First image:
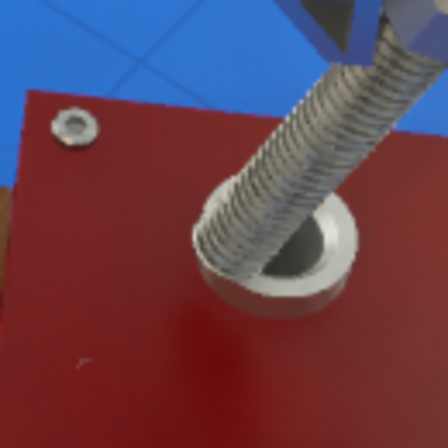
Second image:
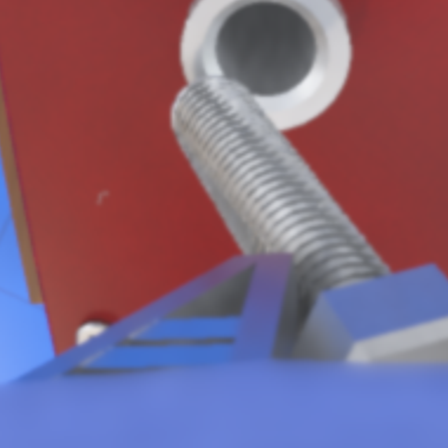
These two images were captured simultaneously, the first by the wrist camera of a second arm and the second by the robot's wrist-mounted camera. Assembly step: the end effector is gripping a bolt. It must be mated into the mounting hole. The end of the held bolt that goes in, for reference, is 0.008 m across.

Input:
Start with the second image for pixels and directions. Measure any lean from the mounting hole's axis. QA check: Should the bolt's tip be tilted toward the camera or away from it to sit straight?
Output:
The tip should be tilted 3° toward the camera.
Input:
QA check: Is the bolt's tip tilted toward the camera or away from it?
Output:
The tip is tilted 3° away from the camera.
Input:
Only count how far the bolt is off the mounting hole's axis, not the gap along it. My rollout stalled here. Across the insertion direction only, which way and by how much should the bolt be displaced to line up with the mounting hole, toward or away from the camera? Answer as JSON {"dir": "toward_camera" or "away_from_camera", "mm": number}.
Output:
{"dir": "toward_camera", "mm": 5}
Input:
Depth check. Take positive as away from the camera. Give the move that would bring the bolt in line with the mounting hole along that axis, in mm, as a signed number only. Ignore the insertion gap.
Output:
-5
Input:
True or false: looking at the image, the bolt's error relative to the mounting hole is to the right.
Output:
False
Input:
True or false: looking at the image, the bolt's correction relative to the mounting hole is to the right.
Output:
True
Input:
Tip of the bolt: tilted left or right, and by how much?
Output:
Left by 17°
